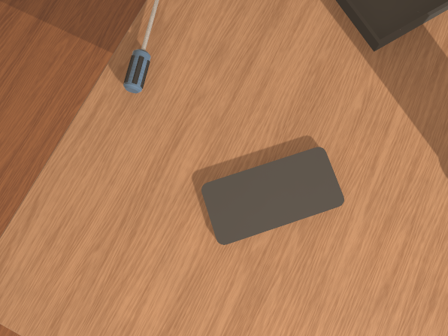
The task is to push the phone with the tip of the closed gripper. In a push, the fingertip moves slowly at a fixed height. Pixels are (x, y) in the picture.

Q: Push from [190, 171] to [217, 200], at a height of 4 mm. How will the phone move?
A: It slides, and turns counterclockwise by about 10° (seen from above).
